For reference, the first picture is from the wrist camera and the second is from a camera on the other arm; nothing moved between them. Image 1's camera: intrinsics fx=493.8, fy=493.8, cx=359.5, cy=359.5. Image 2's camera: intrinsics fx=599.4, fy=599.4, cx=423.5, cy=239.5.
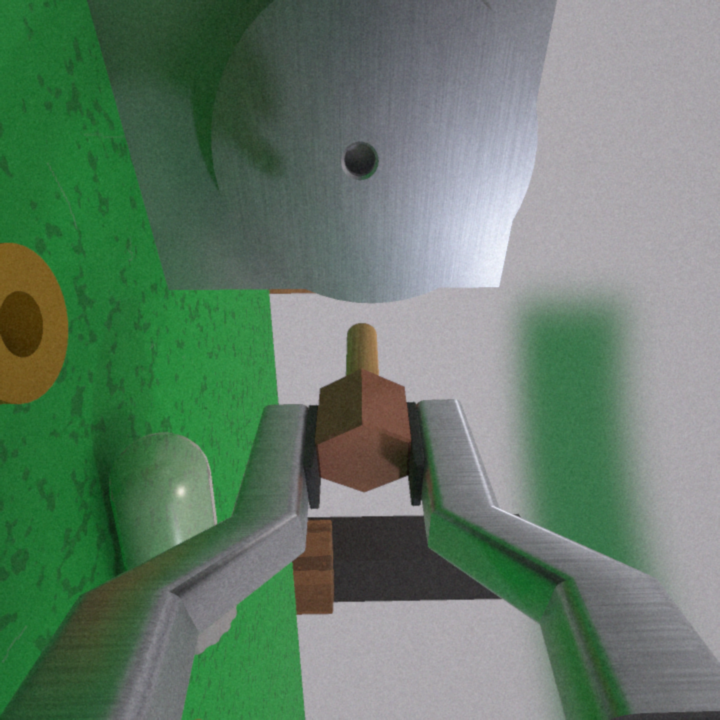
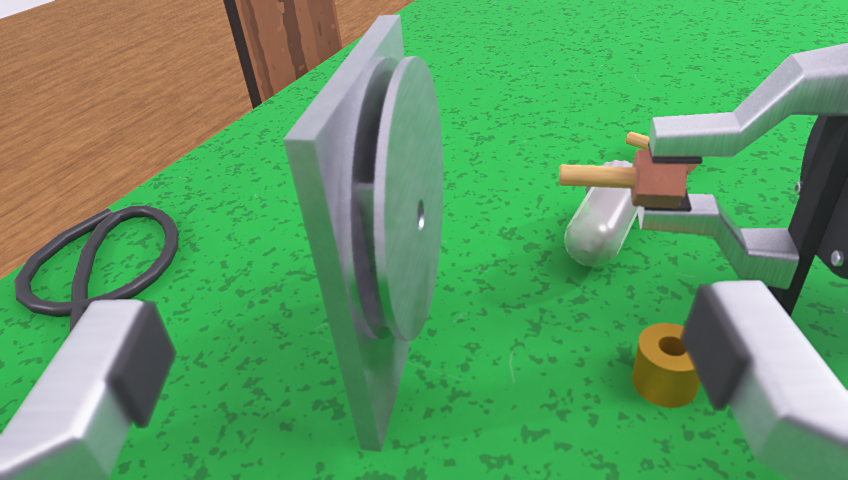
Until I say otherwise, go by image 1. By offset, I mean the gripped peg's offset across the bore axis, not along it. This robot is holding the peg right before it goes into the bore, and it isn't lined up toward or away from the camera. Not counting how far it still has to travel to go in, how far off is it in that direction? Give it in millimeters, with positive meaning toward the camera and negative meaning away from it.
-28 mm

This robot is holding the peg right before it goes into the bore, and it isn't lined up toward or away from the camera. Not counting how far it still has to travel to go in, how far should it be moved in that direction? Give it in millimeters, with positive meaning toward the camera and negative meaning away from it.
+28 mm

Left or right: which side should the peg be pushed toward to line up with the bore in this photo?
right

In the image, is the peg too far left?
Yes

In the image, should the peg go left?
No
